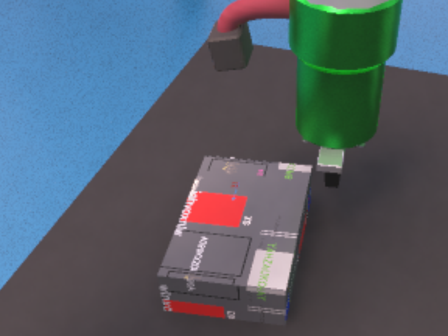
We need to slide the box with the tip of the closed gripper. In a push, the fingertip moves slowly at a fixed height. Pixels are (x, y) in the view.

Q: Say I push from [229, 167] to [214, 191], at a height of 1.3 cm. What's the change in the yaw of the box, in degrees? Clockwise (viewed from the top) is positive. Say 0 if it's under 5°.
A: -7
